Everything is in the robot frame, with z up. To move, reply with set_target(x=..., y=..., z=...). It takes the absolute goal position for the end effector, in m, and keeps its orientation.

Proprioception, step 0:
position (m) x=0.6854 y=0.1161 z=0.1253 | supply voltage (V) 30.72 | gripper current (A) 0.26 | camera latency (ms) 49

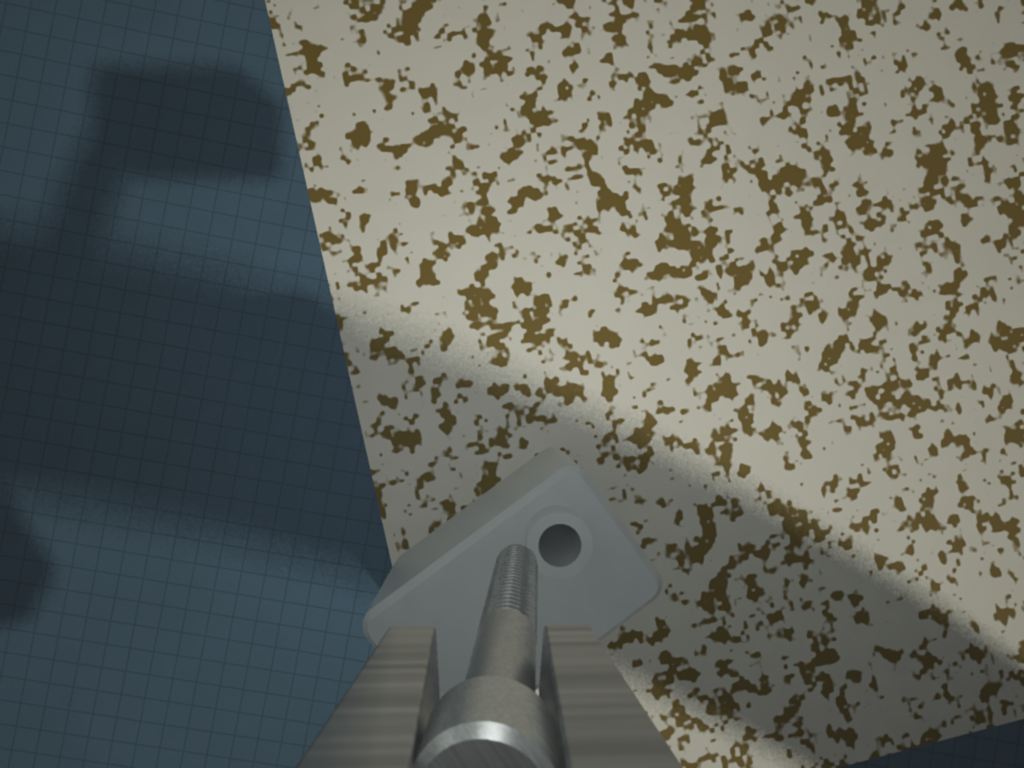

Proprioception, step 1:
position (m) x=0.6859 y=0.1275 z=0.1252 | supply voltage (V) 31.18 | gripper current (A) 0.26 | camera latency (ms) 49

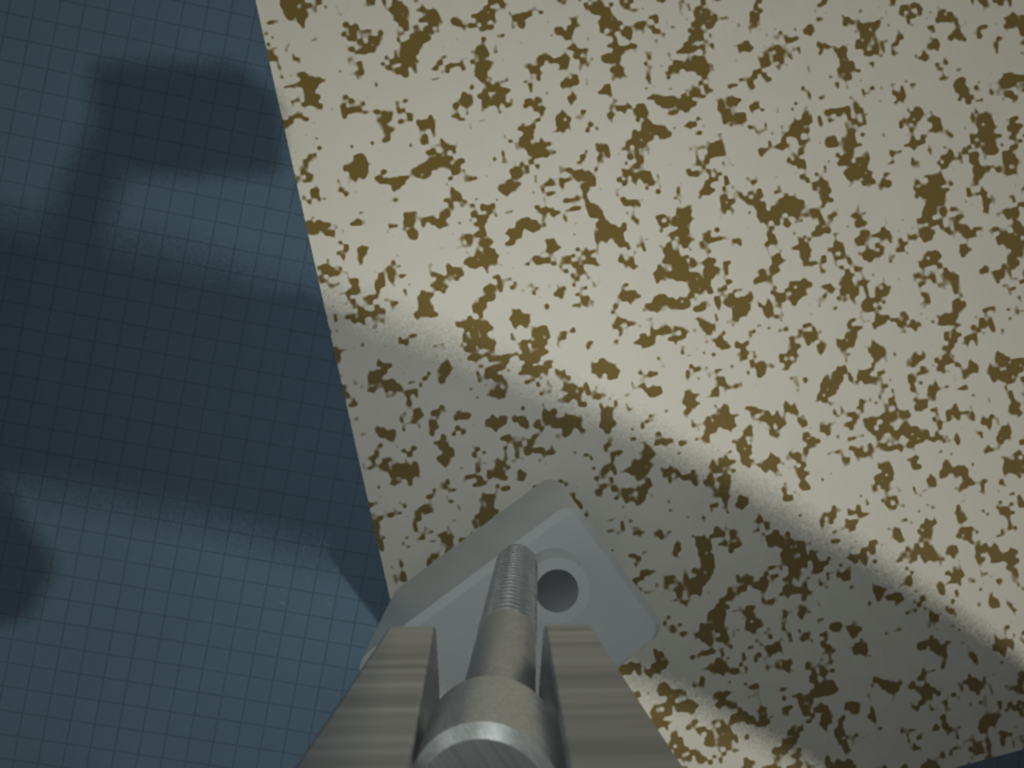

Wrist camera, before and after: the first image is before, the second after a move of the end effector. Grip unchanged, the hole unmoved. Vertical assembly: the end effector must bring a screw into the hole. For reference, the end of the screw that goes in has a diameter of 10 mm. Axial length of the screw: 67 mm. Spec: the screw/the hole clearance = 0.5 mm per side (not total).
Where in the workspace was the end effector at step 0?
x=0.6854 y=0.1161 z=0.1253
